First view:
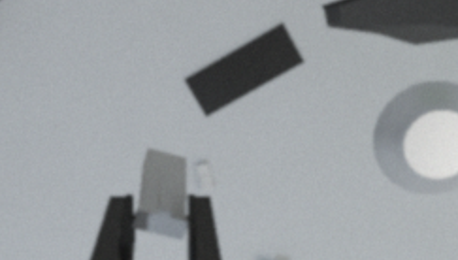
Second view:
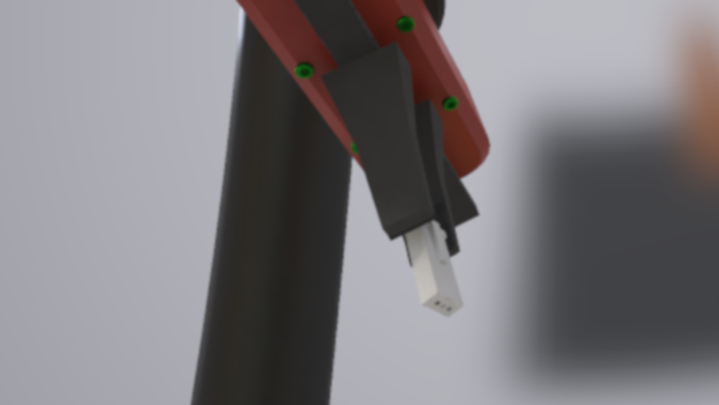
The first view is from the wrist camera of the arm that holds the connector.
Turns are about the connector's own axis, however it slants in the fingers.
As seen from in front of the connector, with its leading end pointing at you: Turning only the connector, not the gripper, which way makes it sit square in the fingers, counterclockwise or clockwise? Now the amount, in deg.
clockwise, 18°
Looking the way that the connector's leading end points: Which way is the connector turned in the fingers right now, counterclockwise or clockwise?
clockwise
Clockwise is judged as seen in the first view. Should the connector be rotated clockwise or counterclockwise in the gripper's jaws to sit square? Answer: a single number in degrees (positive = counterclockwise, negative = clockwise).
+18
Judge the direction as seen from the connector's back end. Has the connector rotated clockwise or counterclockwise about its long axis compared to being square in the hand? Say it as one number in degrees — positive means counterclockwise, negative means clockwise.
-18
